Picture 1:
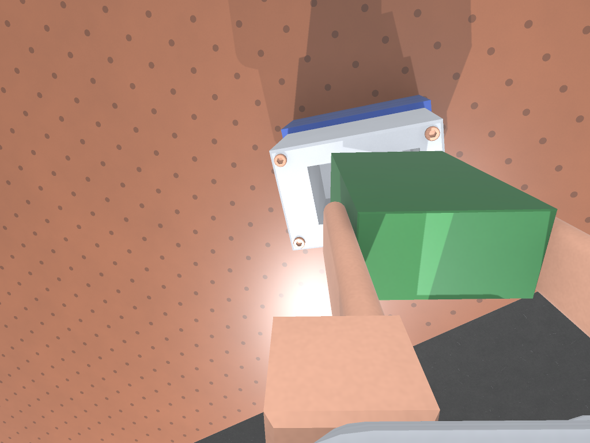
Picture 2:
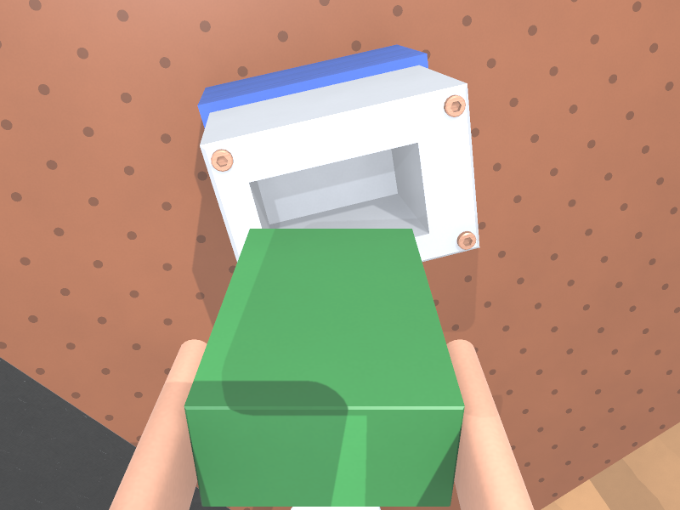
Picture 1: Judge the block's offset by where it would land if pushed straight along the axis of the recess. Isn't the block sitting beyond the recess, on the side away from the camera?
No

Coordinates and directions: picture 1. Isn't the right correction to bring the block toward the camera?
No

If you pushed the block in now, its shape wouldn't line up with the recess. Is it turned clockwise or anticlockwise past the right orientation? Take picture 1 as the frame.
It's turned clockwise past it.

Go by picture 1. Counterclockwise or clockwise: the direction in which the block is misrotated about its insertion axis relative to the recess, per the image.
clockwise

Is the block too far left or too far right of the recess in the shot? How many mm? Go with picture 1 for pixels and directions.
Right, 9 mm

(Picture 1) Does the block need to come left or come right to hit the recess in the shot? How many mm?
Left, 9 mm

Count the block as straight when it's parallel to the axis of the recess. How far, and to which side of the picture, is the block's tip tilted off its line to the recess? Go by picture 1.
9° to the left

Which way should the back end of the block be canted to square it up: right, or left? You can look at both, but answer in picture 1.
It should be canted left.
